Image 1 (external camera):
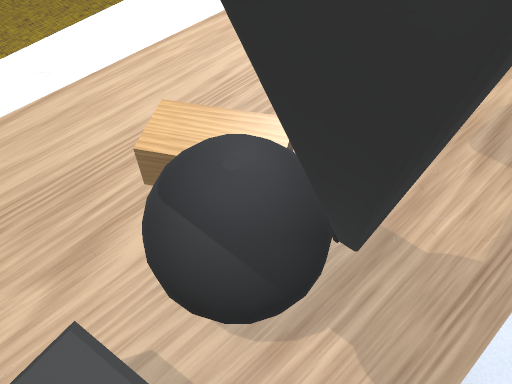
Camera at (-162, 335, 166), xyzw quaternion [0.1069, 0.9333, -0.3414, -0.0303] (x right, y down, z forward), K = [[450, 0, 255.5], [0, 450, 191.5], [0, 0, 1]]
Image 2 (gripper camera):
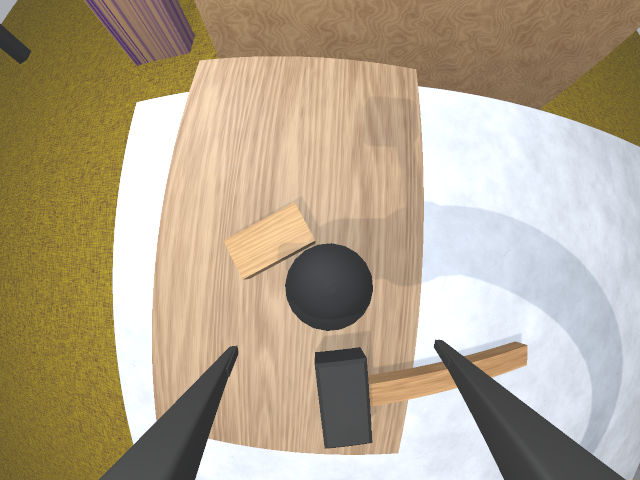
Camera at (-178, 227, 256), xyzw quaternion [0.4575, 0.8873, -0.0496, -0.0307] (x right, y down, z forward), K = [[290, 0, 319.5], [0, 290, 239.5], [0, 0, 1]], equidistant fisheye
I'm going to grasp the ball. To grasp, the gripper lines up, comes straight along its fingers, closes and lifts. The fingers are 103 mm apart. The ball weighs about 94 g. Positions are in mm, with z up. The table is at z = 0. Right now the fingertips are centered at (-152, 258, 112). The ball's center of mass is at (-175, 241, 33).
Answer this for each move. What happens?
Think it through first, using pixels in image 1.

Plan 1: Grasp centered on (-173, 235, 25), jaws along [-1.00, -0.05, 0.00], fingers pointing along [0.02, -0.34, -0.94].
Open fingertips: (94, 261) and (356, 200)
Their height above the table: 25 mm
Way in: clear.
The fingers overlap it by 44 mm from their tips.
Width at the pads: 66 mm
Once gripped, the pads press on it head-on.
Weight: about 94 g
Center of mass: (237, 227)
The pads can hold that.
Answer: It's held firmly, and lifts cleanly.
